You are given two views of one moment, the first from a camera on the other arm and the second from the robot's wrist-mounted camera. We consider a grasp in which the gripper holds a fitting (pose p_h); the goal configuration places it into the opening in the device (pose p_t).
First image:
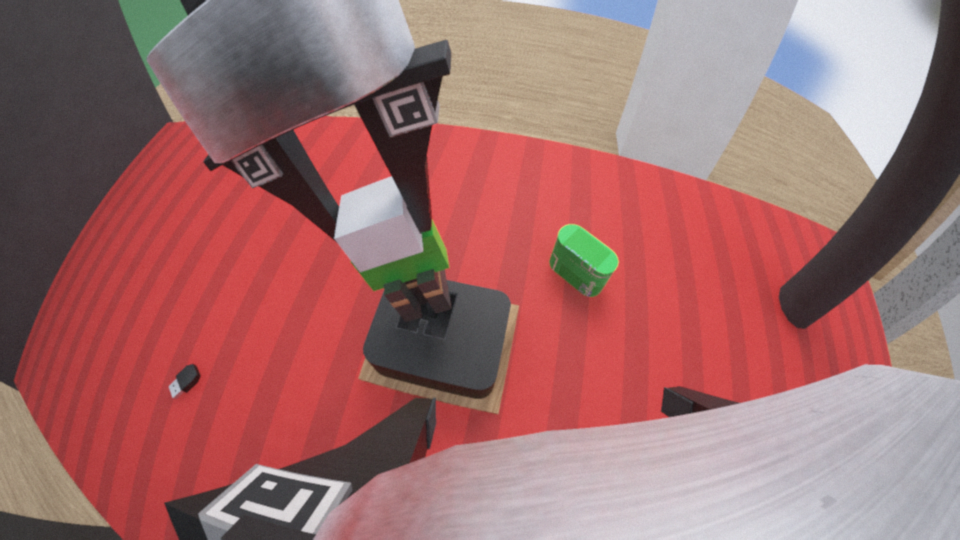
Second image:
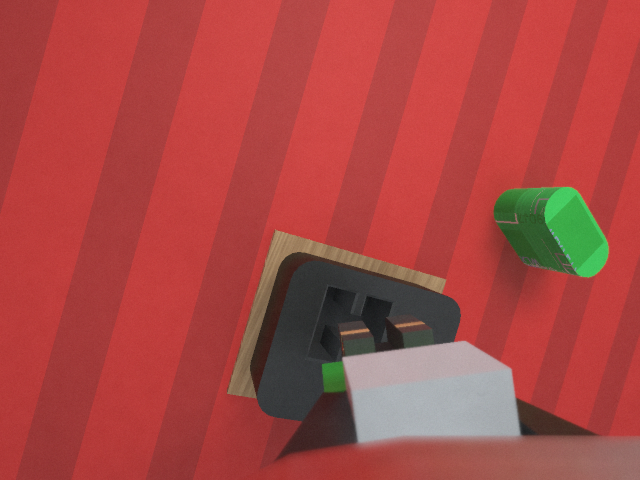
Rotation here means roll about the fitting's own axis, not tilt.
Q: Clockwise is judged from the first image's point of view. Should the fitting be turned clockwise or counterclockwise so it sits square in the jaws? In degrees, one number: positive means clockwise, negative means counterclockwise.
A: 8

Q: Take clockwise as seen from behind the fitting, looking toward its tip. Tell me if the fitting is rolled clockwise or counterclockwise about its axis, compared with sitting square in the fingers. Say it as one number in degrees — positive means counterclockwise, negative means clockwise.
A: 8

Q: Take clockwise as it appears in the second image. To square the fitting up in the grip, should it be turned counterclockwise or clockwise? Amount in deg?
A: clockwise, 8 degrees
